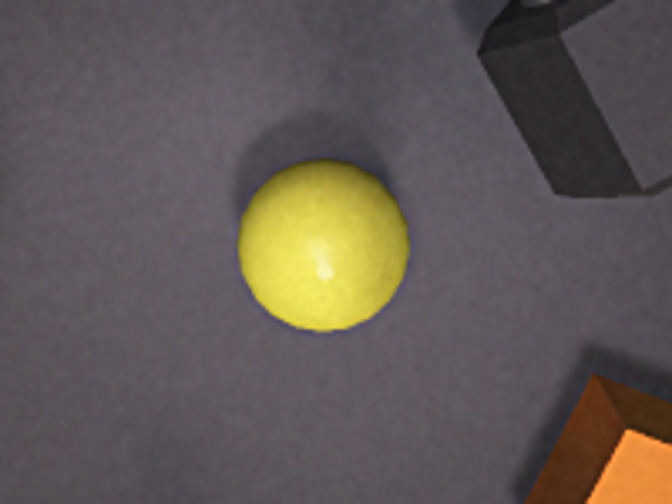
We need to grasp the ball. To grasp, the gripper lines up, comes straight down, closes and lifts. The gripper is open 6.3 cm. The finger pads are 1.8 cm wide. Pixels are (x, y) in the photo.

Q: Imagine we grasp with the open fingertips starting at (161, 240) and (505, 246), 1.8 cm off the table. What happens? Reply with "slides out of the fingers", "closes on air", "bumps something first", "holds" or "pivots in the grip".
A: holds
